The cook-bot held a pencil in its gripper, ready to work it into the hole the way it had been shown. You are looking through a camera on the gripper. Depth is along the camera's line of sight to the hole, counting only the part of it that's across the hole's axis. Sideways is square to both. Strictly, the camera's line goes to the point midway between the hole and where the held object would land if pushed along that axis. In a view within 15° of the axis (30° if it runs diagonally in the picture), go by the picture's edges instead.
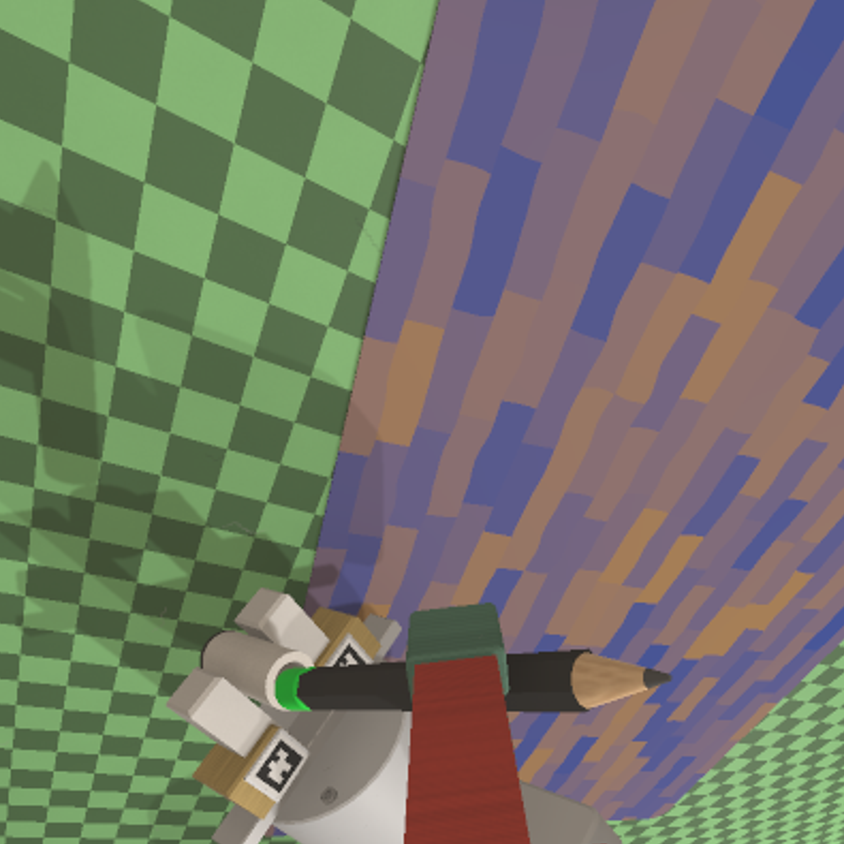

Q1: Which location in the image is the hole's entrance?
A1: (291, 681)
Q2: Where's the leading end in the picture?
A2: (291, 689)
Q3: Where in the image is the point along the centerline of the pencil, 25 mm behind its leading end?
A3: (350, 687)
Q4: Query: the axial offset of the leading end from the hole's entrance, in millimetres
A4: 10.0
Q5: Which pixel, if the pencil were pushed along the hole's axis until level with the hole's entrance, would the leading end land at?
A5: (266, 679)
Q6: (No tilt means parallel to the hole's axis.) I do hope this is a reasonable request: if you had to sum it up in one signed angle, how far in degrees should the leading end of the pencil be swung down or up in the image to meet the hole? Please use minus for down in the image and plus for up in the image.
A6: +12°
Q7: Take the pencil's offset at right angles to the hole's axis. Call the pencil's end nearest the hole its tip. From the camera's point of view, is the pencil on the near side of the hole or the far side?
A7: The near side.
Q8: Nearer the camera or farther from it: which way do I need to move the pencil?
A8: Farther from it.
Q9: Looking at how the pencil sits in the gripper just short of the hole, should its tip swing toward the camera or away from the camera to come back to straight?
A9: Its tip should swing 12° toward the camera.
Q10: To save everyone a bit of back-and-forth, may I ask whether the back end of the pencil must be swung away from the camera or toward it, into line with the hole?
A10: Away
